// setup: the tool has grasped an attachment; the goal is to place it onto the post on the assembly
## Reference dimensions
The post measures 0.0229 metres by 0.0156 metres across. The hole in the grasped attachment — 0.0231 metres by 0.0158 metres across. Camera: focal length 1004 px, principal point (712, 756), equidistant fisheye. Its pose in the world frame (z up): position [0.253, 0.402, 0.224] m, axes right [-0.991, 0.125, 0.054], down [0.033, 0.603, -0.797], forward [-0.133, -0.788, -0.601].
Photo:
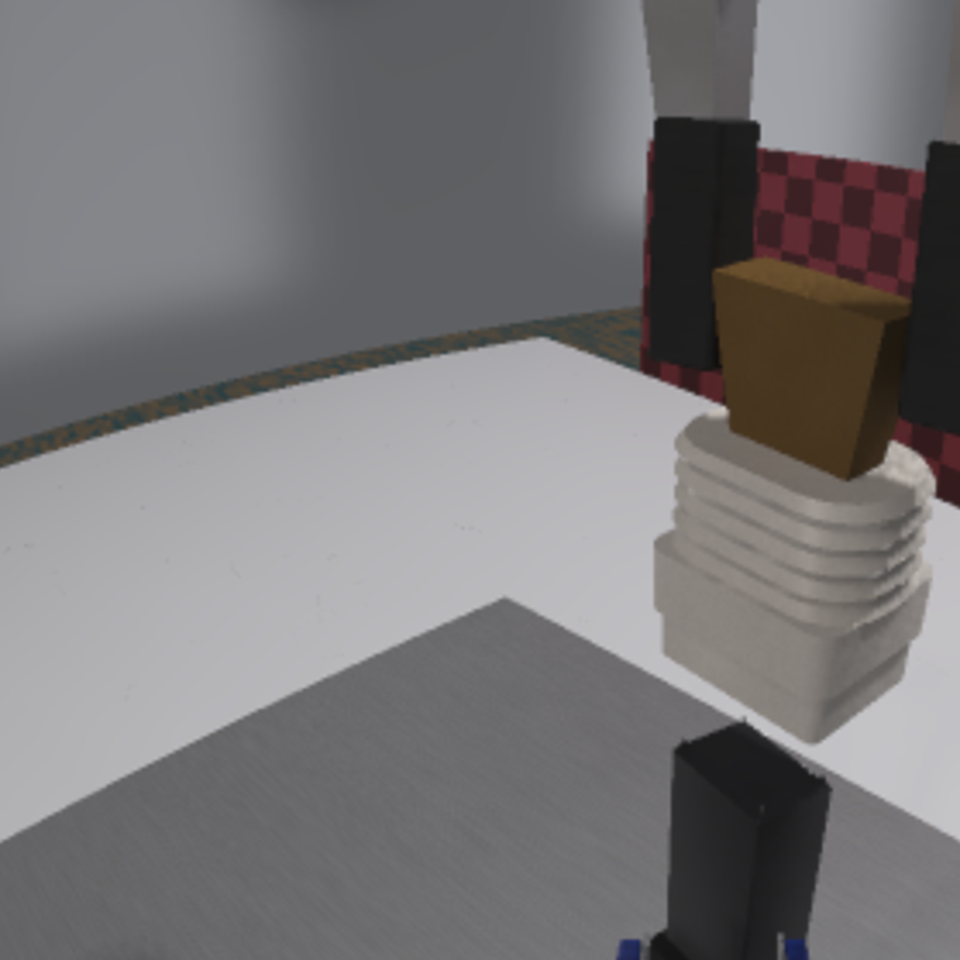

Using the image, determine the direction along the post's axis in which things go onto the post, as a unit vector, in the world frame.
[0.00, 0.00, -1.00]

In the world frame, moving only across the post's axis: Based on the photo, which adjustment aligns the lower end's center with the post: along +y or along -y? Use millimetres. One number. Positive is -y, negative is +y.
1

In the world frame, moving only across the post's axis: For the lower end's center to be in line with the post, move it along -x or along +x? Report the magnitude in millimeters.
+x, 3 mm

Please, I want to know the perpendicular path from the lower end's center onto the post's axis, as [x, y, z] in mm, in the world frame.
[3.1, -0.5, 0.0]

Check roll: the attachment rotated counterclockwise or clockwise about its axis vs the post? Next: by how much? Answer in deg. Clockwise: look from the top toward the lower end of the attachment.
counterclockwise, 10°

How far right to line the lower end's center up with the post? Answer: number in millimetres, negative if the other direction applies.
-3

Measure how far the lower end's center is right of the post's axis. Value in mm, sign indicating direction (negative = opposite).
3

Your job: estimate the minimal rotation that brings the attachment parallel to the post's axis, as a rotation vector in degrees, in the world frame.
[6, -2, 0]

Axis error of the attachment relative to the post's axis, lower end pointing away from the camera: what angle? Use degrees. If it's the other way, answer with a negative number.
6

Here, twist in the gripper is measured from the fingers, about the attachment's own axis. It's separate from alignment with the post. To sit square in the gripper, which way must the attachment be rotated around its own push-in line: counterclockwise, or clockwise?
It must be rotated counterclockwise, by 8 degrees.

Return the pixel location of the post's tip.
(752, 759)

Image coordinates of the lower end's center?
(782, 664)

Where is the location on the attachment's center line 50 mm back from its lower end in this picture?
(814, 348)

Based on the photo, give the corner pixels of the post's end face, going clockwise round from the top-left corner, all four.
(678, 740), (744, 714), (828, 778), (760, 809)

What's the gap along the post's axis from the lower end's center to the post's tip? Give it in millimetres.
18 mm

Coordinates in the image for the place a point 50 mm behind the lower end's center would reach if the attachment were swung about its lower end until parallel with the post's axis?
(815, 337)

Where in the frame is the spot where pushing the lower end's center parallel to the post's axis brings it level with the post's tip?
(771, 760)

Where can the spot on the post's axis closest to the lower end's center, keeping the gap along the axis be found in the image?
(761, 662)
